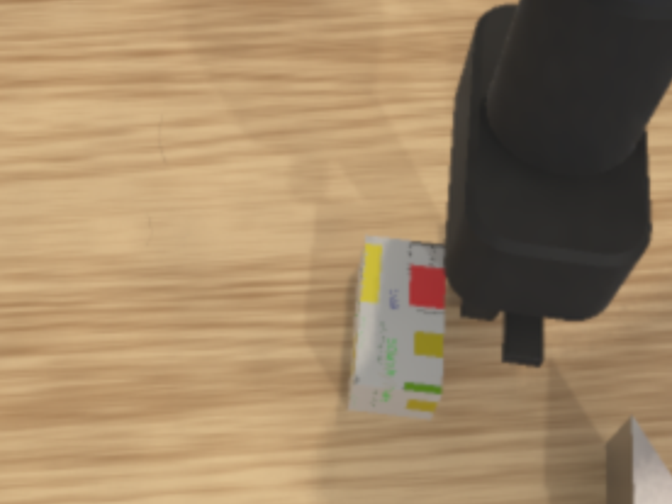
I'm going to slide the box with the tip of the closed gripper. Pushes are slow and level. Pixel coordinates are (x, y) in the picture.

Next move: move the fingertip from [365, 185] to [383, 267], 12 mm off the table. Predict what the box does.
It slides along with almost no turn.
